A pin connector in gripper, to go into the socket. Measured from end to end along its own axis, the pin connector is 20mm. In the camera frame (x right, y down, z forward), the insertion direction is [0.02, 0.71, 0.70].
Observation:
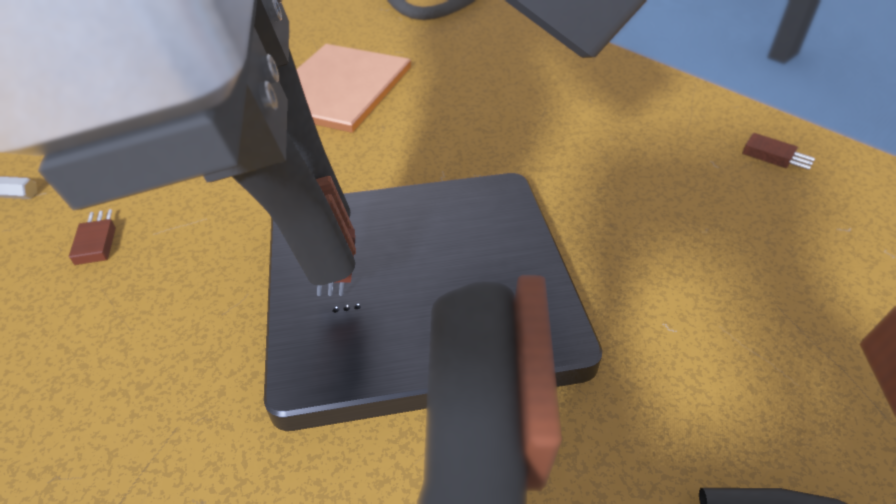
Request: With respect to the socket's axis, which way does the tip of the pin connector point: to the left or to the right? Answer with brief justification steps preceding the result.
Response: Tip at (330, 294)
10 mm back along its center line: (332, 264)
If it were straight, that would be at (323, 264)
The difference has a component of 9.1 px to the right
At about 4.54 px/mm, that's 9.1 / 4.54 = 2.0 mm
Its top leans asin(2.0 / 10) = 12° that way, so its tip points to the left
Answer: left
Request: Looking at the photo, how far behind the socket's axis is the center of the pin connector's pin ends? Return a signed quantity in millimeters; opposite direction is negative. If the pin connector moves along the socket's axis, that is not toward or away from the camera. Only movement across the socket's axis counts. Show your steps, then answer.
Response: Tip at (330, 294), socket at (346, 308)
Gap along the axis ≈ 2.3 mm
Pushed straight in, it lands at (331, 300)
Its miss has a component of 10.8 px away from the viewer
Scale that way ≈ 3.17 px/mm
Offset = 10.8 / 3.17 = 3.4 mm
Answer: 3.4
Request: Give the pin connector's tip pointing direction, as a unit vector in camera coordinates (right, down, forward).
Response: [-0.18, 0.72, 0.67]
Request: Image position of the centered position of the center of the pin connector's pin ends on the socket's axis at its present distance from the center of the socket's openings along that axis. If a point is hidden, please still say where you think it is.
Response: (345, 302)
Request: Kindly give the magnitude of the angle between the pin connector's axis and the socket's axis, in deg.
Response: 12°
